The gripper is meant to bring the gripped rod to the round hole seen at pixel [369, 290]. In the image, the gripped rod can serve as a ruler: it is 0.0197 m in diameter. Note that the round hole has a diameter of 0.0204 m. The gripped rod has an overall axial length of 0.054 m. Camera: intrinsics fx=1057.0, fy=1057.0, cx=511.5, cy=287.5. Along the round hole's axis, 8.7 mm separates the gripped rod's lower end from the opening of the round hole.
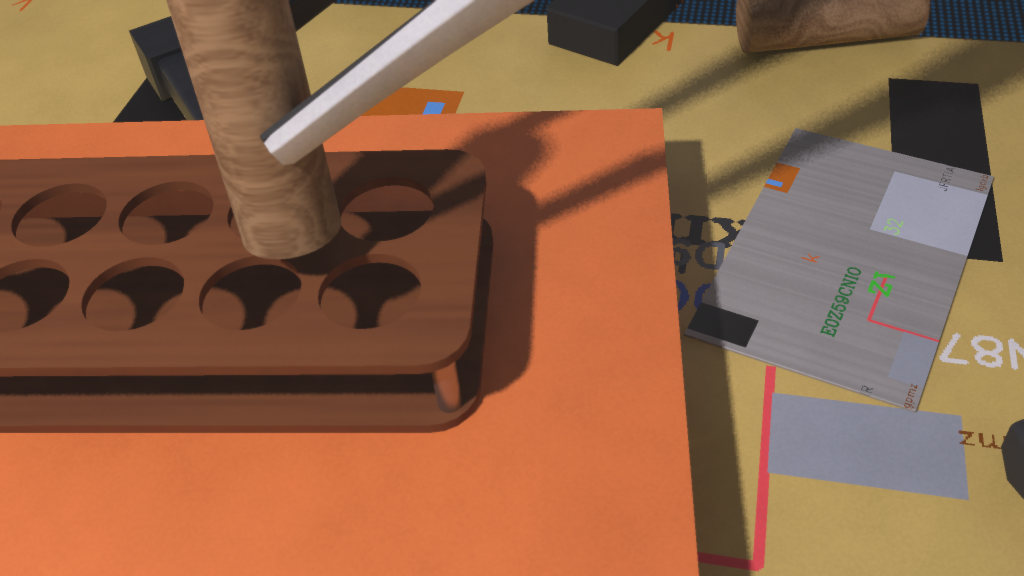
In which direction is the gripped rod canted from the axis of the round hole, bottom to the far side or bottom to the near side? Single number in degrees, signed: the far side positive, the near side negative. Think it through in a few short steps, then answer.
If it were straight, the gripped rod would be seen about 49° from end-on
It's seen about 58° from end-on
Its back end leans 58 - 49 = 9° to the far side, so its bottom points to the near side
Answer: -9
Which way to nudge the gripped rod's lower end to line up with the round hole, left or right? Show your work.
Bottom at (291, 229), round hole at (369, 290)
Gap along the axis ≈ 8.7 mm
Pushed straight in, it lands at (301, 260)
Its miss has a component of 58.3 px left
Scale that way ≈ 5.06 px/mm
Offset = 58.3 / 5.06 = 11.5 mm
Answer: Right
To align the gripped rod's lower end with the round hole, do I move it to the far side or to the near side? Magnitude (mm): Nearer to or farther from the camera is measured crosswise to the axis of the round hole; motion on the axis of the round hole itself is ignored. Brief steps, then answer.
Bottom at (291, 229), round hole at (369, 290)
Gap along the axis ≈ 8.7 mm
Pushed straight in, it lands at (301, 260)
Its miss has a component of 45.9 px to the far side
Scale that way ≈ 3.45 px/mm
Offset = 45.9 / 3.45 = 13.3 mm
Answer: 13.3 mm to the near side
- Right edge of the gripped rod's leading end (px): (340, 217)
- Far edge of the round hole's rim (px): (359, 256)
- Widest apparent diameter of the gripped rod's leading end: 101 px
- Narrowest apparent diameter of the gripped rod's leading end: 53 px
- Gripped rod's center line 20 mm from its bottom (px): (267, 141)
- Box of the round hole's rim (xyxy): [318, 254, 421, 328]
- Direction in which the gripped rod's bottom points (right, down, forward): [0.10, 0.78, 0.61]
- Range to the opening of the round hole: 21.0 cm
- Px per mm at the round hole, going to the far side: 3.6
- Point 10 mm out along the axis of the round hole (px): (360, 253)
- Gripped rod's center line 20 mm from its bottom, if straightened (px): (268, 150)
